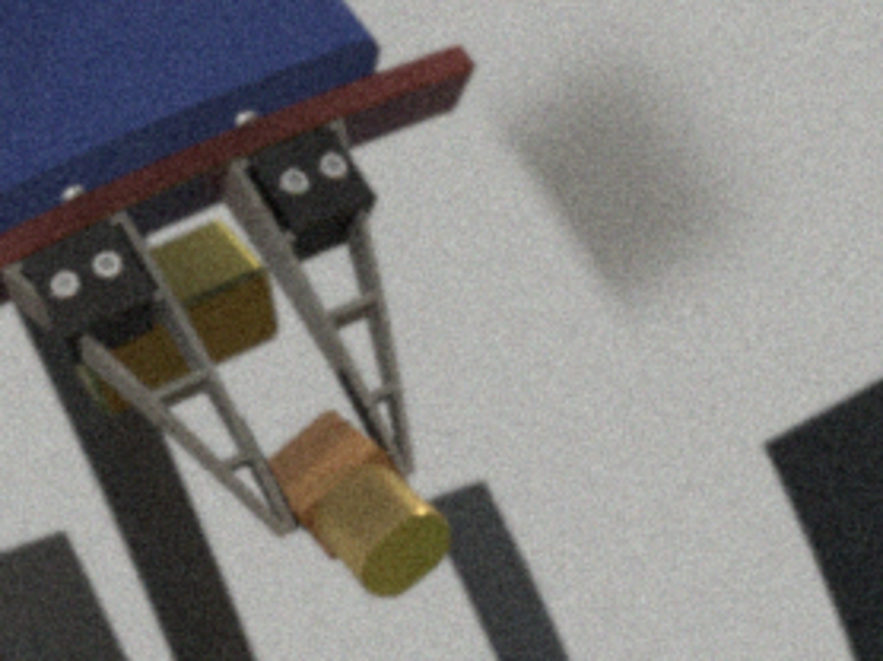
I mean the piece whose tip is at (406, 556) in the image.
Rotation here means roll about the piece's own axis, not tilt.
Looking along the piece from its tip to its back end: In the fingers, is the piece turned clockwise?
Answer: no
